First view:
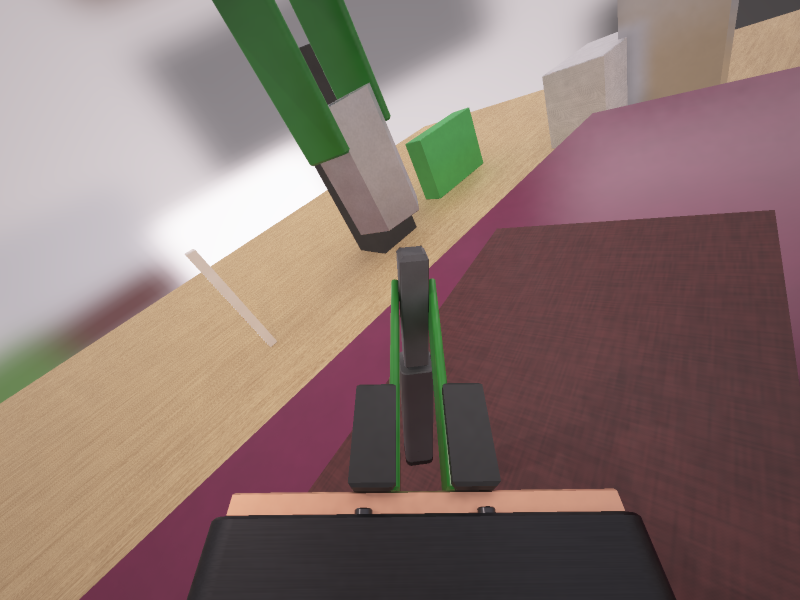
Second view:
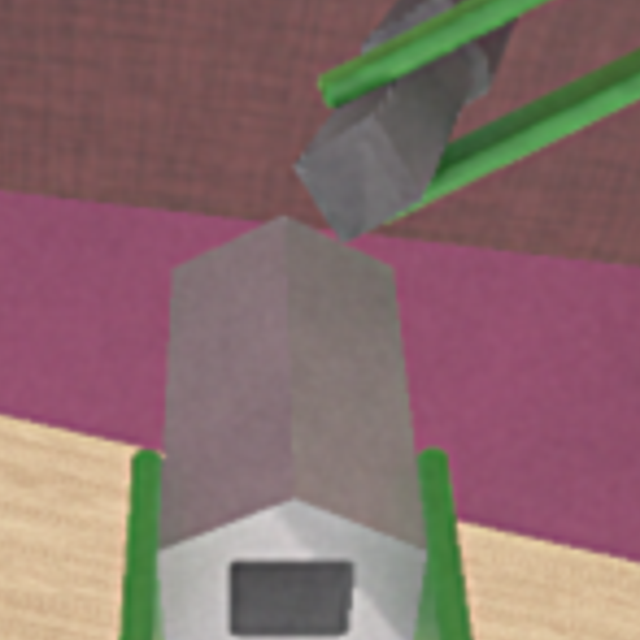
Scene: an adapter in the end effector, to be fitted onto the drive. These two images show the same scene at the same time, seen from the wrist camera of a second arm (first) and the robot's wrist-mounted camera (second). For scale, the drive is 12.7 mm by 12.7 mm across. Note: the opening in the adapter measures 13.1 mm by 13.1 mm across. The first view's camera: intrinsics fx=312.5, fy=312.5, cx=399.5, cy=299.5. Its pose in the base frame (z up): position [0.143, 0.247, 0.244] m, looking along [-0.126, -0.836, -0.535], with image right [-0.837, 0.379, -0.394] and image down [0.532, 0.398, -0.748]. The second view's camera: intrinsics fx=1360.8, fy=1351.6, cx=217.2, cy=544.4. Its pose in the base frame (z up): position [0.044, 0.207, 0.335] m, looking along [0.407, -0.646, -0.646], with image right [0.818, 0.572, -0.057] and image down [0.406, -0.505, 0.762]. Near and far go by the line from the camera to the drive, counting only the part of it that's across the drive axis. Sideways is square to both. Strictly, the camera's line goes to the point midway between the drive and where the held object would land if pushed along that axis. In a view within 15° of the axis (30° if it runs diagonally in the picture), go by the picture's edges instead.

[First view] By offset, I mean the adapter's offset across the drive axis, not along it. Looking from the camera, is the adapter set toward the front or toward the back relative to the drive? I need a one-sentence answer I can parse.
It is set toward the back.

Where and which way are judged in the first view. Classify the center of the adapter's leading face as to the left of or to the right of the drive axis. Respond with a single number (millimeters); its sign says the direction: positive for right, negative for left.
-9

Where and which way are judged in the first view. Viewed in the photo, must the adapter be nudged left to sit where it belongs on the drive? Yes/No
No

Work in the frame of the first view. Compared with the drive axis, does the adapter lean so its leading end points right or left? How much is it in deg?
right, 21 degrees

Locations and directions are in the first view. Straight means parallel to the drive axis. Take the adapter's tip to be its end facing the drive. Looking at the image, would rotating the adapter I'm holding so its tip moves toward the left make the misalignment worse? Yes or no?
No

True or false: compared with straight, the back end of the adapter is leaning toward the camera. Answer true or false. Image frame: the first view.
true

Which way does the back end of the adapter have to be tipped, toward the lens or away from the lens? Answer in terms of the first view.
Away from the lens
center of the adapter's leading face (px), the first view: [389, 215]
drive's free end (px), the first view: [411, 250]
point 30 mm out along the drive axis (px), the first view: [409, 177]
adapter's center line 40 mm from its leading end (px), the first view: [343, 122]
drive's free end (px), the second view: [355, 186]
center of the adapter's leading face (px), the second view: [281, 316]
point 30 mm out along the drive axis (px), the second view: [305, 269]
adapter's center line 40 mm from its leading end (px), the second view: [288, 551]
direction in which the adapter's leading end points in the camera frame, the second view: [0.01, -0.76, 0.65]
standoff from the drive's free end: 12 mm
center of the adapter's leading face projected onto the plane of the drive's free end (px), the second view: [300, 282]
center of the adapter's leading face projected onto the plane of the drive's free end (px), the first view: [391, 240]

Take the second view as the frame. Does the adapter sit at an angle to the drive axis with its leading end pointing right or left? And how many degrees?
left, 20 degrees

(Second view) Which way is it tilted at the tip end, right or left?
left
